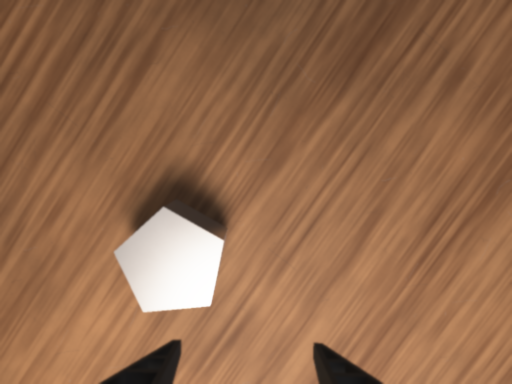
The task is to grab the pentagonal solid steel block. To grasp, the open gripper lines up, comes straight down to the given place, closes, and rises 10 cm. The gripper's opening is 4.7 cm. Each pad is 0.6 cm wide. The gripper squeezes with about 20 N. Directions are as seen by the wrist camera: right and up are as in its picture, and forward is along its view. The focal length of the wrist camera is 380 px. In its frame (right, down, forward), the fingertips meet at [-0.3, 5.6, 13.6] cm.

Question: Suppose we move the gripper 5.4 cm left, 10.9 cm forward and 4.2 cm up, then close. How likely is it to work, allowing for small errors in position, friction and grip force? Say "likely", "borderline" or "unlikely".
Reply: unlikely

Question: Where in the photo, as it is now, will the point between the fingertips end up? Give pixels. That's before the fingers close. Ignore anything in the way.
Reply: [167, 213]
